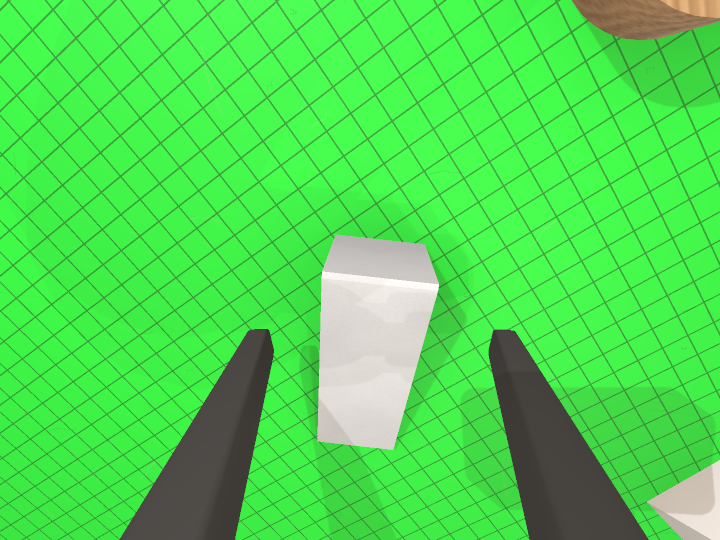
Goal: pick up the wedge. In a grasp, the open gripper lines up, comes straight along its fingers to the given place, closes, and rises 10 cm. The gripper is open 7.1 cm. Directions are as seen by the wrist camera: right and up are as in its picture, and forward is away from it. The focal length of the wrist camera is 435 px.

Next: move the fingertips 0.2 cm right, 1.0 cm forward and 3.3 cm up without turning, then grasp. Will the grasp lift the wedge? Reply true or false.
true

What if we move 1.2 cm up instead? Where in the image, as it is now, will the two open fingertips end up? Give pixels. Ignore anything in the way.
(271, 303) and (490, 303)

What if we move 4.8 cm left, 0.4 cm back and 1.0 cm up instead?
(117, 311) and (339, 311)

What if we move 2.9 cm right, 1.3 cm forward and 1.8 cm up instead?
(360, 284) and (562, 284)

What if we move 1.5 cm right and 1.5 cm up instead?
(316, 296) and (535, 295)

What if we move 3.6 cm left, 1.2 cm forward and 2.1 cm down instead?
(178, 394) and (378, 396)
